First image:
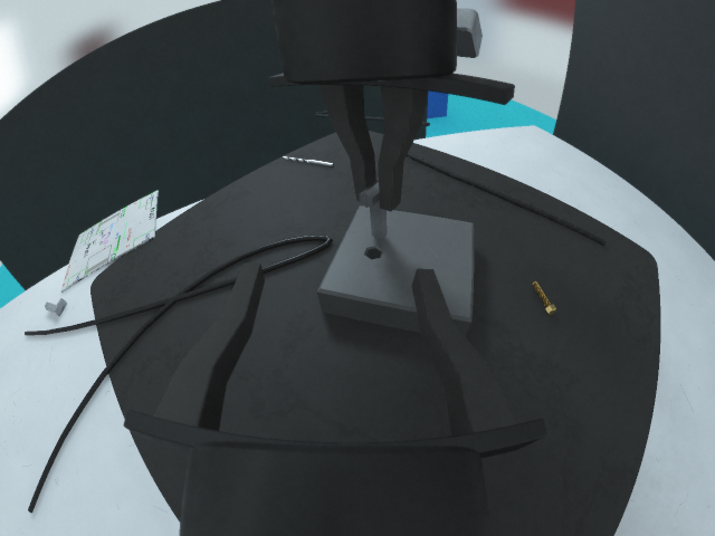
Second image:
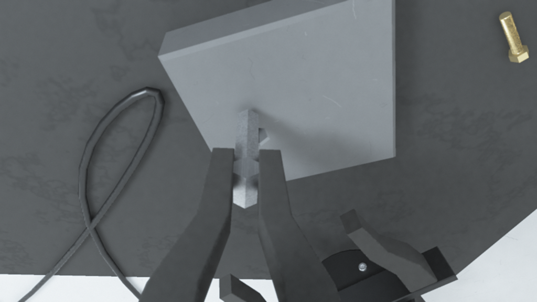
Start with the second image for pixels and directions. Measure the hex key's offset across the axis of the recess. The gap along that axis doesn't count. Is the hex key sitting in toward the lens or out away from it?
in
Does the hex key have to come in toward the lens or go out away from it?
out
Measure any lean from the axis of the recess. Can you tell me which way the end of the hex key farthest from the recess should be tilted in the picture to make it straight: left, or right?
Right
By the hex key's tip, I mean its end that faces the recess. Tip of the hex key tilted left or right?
Right
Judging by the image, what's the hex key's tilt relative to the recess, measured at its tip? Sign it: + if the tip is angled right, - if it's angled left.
2.1°
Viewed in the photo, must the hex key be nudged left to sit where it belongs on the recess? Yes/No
No
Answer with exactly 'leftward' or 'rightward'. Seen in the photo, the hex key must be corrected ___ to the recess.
rightward
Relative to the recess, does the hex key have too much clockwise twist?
Yes.
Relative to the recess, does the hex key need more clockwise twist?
No.
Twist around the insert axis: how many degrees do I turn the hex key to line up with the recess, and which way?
19.2°, counterclockwise
